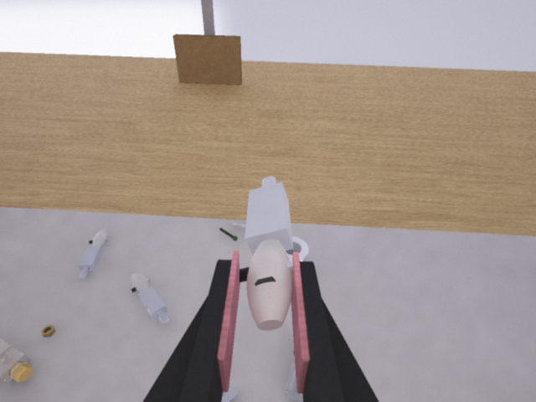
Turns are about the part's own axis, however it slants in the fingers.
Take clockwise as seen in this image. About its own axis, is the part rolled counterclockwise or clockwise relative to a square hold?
counterclockwise
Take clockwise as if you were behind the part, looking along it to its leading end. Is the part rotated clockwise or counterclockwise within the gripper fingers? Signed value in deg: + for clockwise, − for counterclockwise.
-19
